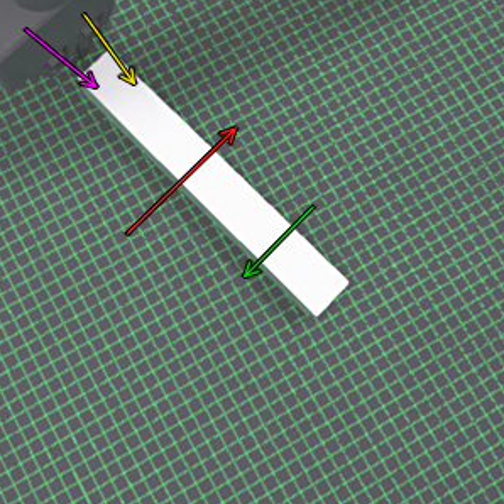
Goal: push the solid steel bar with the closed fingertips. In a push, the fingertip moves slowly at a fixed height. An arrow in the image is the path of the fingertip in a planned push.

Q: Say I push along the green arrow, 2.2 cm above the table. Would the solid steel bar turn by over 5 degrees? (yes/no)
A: yes
